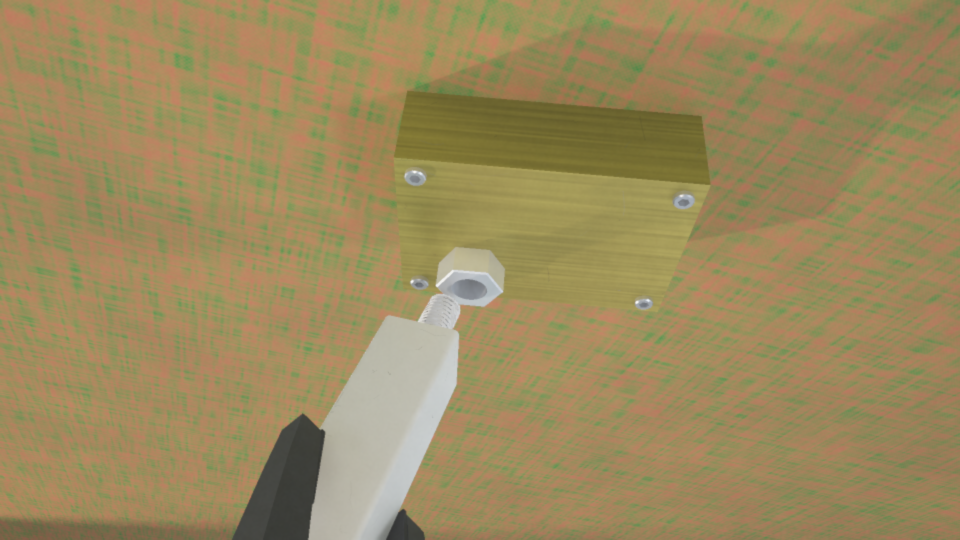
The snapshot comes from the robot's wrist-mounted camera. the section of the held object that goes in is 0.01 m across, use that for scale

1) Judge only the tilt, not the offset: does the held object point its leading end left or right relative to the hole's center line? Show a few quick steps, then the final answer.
Leading end at (444, 306)
50 mm back along its center line: (382, 426)
If it were straight, that would be at (424, 468)
The difference has a component of 44.2 px left
At about 4.01 px/mm, that's 44.2 / 4.01 = 11.0 mm
Its tail end leans asin(11.0 / 50) = 13° that way, so its leading end points right
=> Right
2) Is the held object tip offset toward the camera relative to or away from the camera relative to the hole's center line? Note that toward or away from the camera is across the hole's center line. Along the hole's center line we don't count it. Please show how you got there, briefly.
Leading end at (444, 306), hole at (469, 289)
Gap along the axis ≈ 3.8 mm
Pushed straight in, it lands at (446, 296)
Its miss has a component of 9.3 px away from the camera
Scale that way ≈ 1.91 px/mm
Offset = 9.3 / 1.91 = 4.9 mm
=> Away
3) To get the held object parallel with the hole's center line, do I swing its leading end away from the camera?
No
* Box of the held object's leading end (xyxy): [429, 293, 460, 319]
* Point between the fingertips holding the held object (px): (355, 478)
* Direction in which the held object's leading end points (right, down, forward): [0.27, -0.55, 0.79]
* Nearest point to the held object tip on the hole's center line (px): (468, 300)
